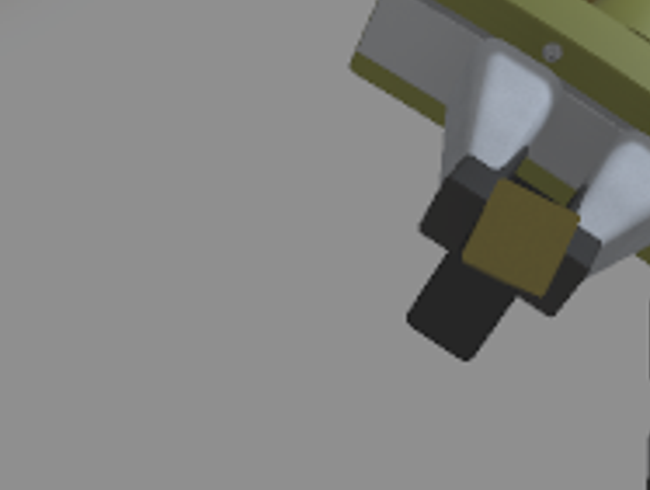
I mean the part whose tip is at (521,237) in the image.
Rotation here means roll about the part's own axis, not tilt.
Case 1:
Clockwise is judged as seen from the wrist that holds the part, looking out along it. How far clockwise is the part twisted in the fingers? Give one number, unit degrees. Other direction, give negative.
8

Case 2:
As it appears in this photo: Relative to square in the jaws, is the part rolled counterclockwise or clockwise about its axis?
Counterclockwise

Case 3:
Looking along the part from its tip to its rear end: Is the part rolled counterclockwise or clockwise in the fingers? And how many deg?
8 degrees counterclockwise
